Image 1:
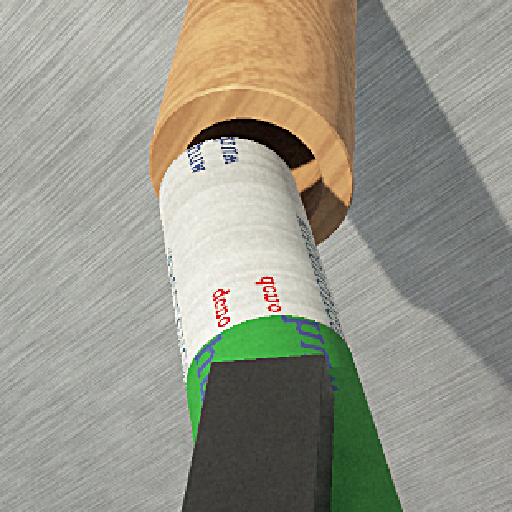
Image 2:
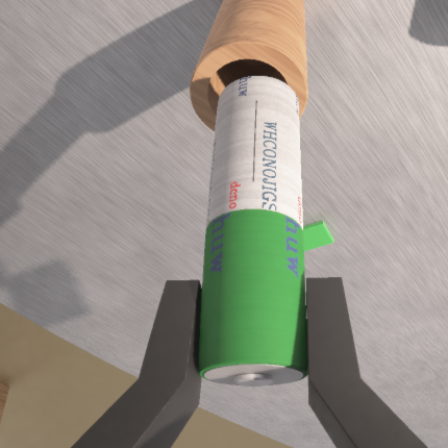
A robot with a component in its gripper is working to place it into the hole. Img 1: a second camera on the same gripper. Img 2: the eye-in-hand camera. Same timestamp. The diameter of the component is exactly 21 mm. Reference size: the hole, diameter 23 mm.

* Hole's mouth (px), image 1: [252, 182]
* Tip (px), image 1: [229, 199]
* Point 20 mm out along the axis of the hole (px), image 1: [241, 264]
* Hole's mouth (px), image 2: [248, 95]
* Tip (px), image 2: [258, 104]
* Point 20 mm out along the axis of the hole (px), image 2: [241, 135]
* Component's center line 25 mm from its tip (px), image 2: [255, 180]
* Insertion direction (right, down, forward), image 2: [-0.02, -0.80, 0.60]
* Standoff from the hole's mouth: 8.9 mm
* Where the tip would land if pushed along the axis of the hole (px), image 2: [260, 88]
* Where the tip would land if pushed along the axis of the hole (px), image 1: [234, 164]
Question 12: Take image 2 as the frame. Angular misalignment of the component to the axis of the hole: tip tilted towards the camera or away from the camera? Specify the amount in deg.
13° towards
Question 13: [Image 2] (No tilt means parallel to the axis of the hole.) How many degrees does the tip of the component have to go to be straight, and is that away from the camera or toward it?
13°, away from the camera
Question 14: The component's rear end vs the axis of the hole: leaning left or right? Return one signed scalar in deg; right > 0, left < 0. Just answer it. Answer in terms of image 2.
4
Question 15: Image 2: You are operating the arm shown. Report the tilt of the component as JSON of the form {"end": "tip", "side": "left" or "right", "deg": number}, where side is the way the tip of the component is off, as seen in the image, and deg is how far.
{"end": "tip", "side": "left", "deg": 4}
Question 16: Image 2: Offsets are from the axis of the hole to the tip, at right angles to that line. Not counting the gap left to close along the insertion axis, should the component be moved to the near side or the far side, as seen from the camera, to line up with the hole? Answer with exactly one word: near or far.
far
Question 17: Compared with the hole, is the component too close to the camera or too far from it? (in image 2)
Too close
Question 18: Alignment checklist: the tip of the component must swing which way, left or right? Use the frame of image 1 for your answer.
right
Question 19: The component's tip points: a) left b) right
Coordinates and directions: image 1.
a
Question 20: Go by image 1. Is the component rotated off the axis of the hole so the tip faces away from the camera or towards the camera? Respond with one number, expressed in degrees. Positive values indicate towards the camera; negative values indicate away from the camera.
-6
